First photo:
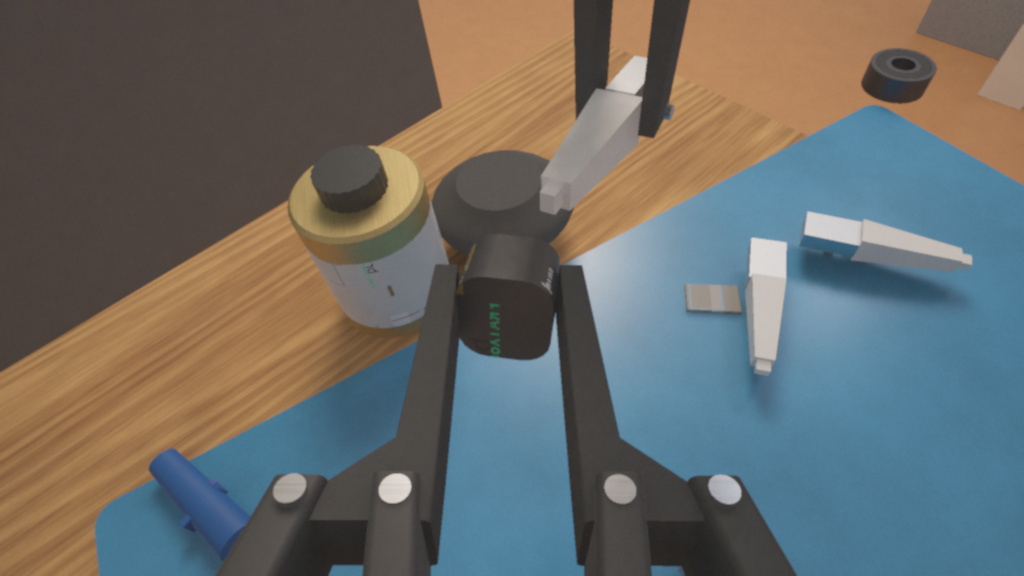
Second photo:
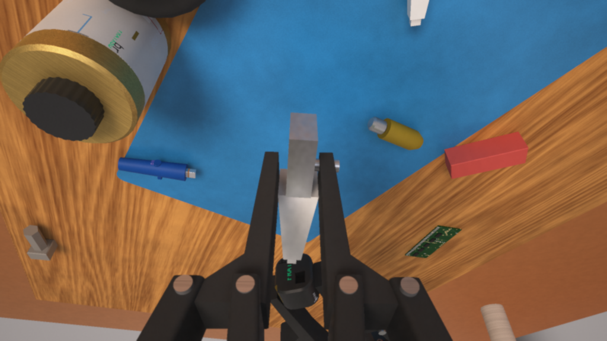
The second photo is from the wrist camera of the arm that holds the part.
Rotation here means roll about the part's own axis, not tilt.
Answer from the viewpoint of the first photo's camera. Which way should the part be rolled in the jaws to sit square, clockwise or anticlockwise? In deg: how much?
0 degrees
